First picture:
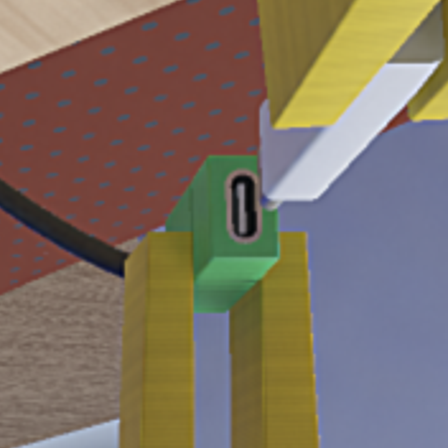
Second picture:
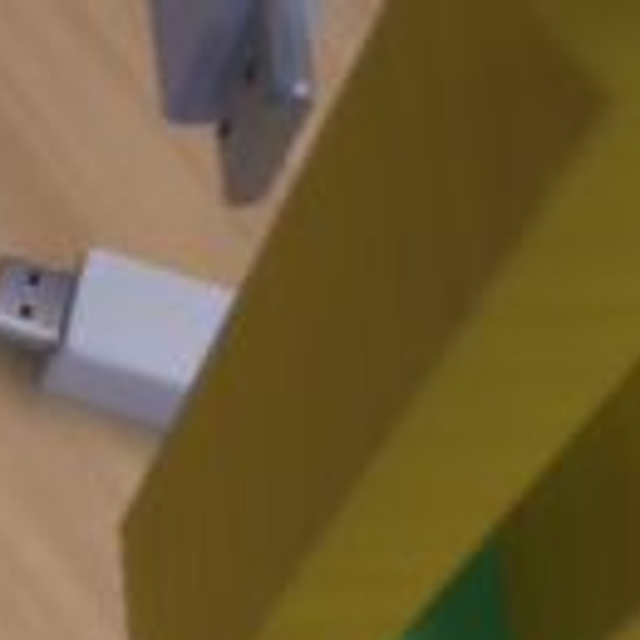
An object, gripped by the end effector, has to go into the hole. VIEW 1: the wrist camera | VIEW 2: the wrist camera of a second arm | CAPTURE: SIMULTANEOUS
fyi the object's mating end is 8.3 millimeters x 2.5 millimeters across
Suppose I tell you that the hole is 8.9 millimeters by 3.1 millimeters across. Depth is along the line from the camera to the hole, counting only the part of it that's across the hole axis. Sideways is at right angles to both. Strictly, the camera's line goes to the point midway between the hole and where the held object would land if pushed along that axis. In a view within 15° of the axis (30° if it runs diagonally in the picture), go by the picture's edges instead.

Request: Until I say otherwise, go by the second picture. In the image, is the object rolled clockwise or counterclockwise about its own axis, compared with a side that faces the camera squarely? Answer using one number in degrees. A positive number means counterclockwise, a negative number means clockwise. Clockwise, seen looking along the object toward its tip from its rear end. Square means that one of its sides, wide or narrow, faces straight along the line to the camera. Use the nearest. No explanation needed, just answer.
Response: 25

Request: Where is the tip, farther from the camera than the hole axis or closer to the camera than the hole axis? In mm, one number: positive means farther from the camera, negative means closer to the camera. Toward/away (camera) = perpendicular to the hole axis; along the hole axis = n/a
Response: -2.3

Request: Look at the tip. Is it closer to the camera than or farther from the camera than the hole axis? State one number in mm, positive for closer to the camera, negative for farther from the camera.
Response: 2.3

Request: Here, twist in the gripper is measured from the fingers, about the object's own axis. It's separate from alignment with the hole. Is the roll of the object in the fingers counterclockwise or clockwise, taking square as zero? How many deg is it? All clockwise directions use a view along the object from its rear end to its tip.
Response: clockwise, 3°
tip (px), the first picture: (267, 178)
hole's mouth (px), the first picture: (243, 206)
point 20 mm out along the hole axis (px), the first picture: (297, 139)
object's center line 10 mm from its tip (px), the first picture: (297, 141)
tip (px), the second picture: (268, 152)
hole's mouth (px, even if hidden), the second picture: (308, 395)
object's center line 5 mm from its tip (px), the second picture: (258, 74)
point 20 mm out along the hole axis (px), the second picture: (266, 78)
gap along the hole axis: 13.5 mm
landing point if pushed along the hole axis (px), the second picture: (297, 371)
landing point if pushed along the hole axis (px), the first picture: (234, 220)
